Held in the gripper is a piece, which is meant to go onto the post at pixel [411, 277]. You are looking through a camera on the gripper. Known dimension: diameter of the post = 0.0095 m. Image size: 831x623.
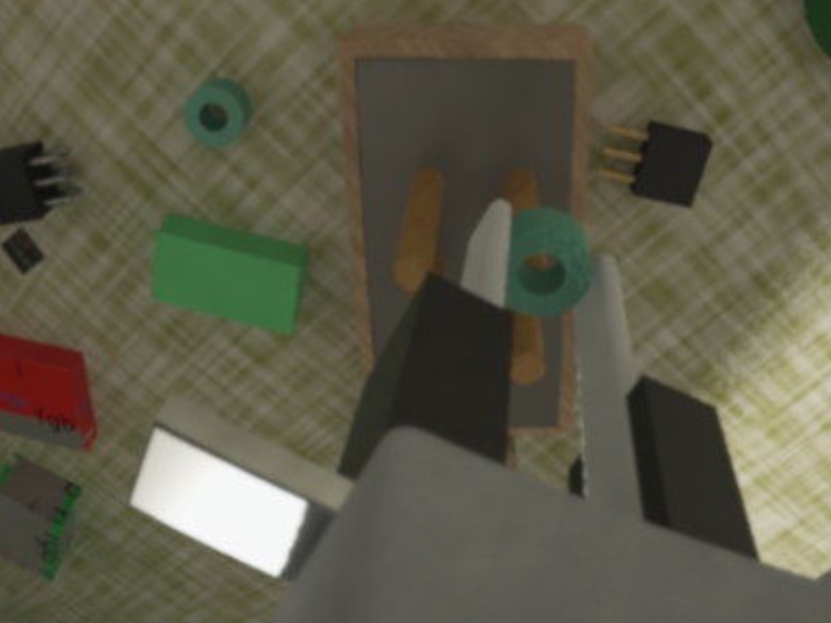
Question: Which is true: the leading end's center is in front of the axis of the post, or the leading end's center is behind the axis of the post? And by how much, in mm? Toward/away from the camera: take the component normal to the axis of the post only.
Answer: in front, 11 mm
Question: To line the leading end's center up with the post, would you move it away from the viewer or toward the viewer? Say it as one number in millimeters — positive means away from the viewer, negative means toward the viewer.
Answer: 11
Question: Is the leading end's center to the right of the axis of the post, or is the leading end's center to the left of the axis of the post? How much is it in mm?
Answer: right, 30 mm
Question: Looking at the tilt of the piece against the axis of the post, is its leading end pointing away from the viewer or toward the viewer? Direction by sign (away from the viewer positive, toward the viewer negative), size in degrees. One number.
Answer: -1
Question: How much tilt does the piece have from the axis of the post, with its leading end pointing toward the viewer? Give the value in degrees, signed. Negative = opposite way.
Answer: 1
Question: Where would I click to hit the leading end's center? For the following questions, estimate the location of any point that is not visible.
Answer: [540, 250]
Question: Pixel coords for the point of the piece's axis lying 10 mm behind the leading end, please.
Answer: [541, 272]
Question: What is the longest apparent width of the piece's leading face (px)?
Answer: 95 px
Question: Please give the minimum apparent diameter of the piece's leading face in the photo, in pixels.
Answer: 83 px
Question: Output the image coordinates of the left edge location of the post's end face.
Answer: [396, 276]
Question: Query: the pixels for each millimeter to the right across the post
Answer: 4.2
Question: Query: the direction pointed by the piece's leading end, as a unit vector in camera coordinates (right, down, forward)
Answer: [-0.02, -0.36, 0.93]
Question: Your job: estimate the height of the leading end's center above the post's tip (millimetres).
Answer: 5 mm
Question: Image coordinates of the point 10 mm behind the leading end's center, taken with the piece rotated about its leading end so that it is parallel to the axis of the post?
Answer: [543, 271]
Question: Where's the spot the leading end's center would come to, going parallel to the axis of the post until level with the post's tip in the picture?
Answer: [539, 239]
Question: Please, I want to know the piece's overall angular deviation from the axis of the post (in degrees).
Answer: 2 deg
